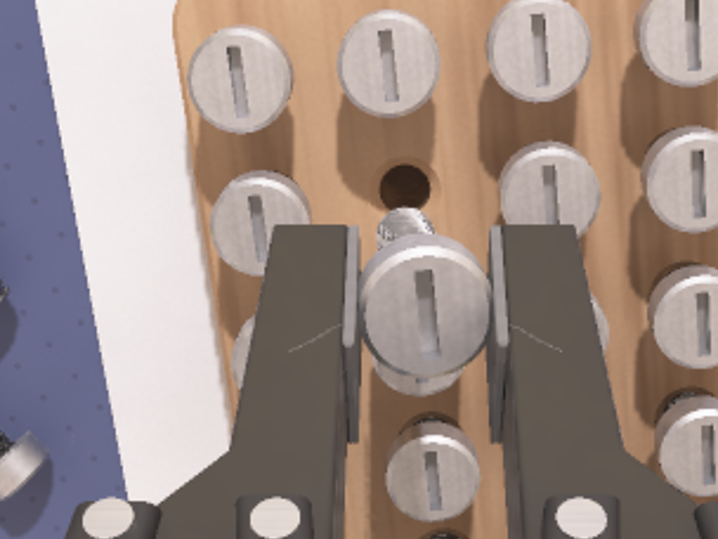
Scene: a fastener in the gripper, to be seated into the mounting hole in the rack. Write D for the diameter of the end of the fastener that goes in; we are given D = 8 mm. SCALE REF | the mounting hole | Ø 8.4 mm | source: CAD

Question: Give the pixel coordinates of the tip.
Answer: (404, 234)
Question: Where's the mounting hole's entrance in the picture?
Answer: (404, 192)
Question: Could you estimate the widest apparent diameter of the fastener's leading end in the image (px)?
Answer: 57 px
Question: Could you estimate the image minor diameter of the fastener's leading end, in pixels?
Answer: 55 px
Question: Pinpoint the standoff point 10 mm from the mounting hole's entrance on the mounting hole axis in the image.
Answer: (404, 206)
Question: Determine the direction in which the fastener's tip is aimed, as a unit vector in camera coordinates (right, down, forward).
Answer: [-0.07, -0.31, 0.95]
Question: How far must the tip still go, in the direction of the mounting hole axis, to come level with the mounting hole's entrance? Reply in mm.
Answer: Hard to tell from nearly end-on: roughly 22 to 44 mm. A side view would settle it.
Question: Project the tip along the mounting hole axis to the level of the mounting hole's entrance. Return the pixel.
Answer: (405, 177)
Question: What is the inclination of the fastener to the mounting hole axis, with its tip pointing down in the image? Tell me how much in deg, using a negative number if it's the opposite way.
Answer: 0
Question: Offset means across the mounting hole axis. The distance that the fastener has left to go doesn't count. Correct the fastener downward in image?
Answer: Yes
